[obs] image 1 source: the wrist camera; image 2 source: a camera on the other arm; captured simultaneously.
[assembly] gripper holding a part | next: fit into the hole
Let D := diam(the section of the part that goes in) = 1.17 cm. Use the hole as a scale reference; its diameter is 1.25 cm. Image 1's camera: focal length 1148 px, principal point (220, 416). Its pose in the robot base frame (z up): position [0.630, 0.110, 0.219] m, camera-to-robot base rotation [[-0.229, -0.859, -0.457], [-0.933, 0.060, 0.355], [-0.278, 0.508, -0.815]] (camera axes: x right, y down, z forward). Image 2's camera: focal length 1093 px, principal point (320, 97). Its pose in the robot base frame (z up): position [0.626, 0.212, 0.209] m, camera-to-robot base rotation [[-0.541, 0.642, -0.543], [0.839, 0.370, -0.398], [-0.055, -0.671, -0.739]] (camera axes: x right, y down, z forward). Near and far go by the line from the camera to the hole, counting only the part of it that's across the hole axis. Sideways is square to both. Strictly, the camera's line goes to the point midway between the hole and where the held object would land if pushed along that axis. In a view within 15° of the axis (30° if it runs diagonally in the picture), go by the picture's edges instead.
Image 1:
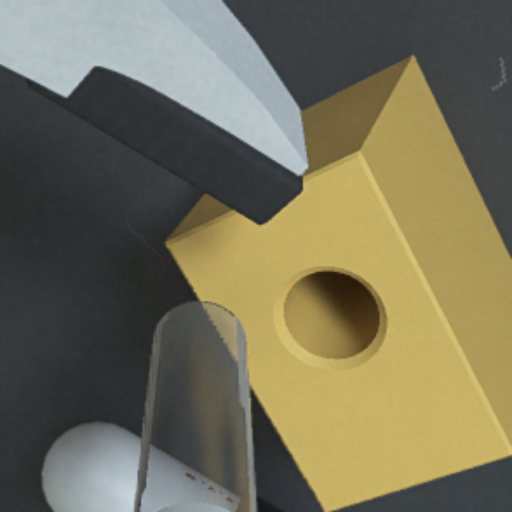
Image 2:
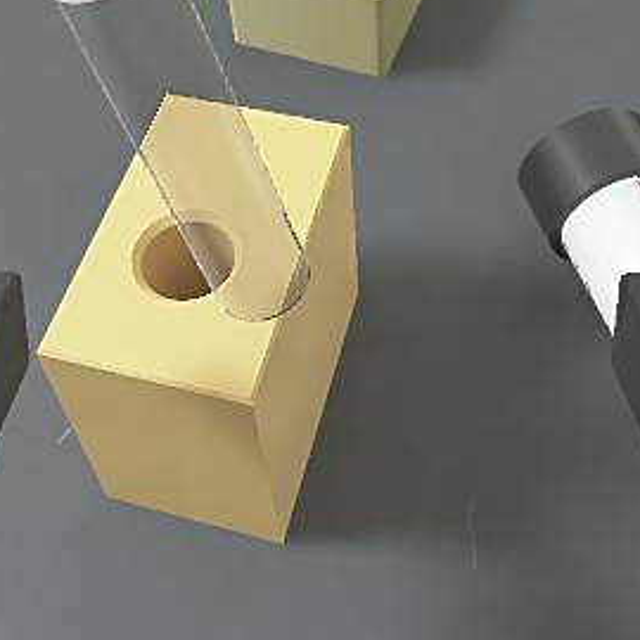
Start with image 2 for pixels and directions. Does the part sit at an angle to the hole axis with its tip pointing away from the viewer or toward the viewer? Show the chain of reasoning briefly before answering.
If it were straight, the part would be seen about 33° from end-on
It's seen about 46° from end-on
Its back end leans 46 - 33 = 13° away from the viewer, so its tip points toward the viewer
So: toward
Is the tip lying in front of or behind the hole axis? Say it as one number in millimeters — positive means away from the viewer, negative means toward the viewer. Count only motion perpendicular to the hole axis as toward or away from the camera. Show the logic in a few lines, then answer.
Image 2: tip at (266, 286), hole at (186, 255)
Image 1: tip at (200, 341), hole at (329, 319)
Let g be the gap along the axis, d the offset away from image 2's camera, and s the offset to the right in image 2
s ≈ 8.8 mm
In image 2 it looks -6.1 mm out along the axis: 0.58 g + 0.81 d - 0.04 s = -6.1
In image 1 it looks -13.6 mm across the axis (right is positive): 0.98 d - 0.19 s = -13.6
Solving: g = 7.1 mm, d = -12.2 mm
So: -12.2
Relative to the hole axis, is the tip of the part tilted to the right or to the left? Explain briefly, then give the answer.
Tip at (266, 286)
30 mm back along its center line: (173, 97)
If it were straight, that would be at (238, 122)
The difference has a component of 58.1 px to the left
At about 9.93 px/mm, that's 58.1 / 9.93 = 5.9 mm
Its back end leans asin(5.9 / 30) = 11° that way, so its tip points to the right
So: right
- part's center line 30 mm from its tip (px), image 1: (196, 463)
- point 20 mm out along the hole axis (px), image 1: (293, 398)
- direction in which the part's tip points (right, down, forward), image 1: [0.00, -0.47, 0.88]
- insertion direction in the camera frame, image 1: [0.28, -0.51, 0.82]
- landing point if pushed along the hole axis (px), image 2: (271, 317)
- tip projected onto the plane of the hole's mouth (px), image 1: (216, 316)
